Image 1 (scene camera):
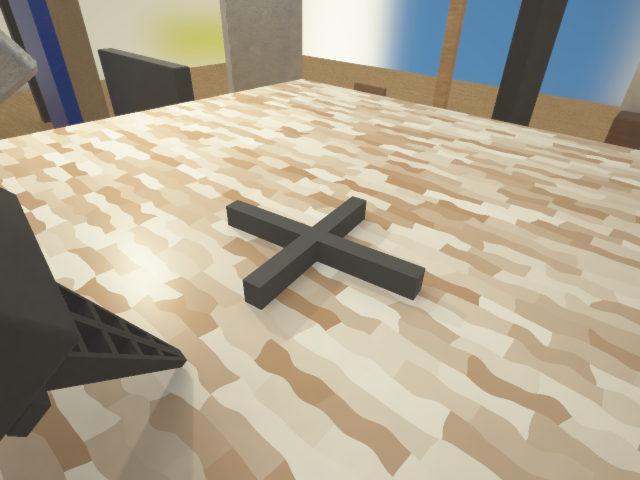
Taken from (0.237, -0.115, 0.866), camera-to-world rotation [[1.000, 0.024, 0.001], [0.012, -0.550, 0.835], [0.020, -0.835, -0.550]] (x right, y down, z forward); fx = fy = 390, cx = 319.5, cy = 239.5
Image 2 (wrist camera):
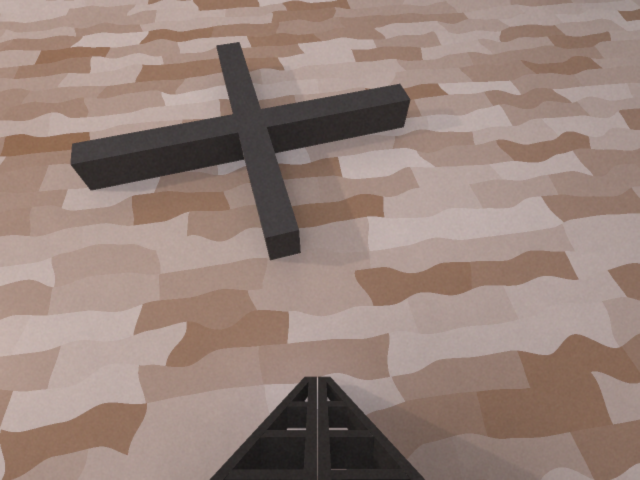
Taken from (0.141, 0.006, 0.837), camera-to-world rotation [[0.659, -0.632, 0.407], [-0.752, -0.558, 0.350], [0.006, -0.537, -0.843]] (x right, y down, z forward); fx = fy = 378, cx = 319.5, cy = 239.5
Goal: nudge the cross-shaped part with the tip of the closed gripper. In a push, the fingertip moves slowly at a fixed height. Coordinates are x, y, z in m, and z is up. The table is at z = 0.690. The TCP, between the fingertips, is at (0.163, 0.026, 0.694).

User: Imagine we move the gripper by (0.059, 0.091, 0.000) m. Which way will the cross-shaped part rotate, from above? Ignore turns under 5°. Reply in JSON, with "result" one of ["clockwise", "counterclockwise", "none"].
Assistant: {"result": "none"}

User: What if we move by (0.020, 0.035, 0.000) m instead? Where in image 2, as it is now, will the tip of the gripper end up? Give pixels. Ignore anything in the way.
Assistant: (286, 285)
